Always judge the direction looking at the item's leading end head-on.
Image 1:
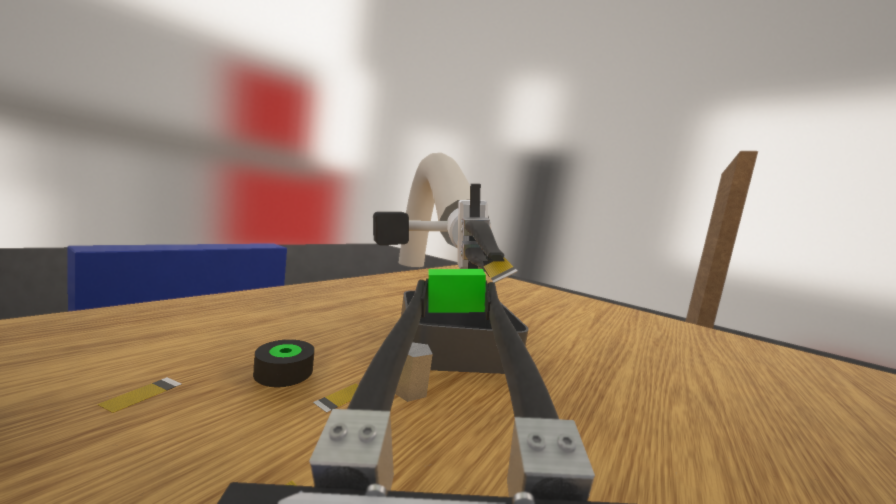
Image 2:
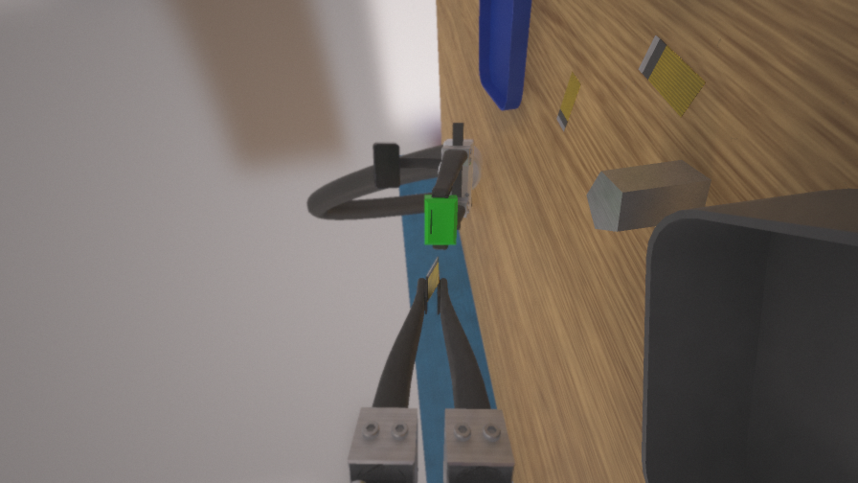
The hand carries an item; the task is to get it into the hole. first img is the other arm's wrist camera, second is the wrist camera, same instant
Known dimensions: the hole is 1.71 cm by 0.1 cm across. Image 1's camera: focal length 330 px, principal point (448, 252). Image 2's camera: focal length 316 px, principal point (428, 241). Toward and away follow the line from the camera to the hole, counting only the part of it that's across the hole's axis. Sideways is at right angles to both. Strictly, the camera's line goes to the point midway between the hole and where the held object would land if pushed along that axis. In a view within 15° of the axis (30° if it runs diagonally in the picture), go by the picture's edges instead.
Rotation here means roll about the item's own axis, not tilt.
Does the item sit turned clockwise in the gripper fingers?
No
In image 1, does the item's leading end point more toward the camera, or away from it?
Toward
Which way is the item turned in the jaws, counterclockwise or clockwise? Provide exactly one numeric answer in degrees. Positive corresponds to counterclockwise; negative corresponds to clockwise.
27.6
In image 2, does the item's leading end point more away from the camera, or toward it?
Away
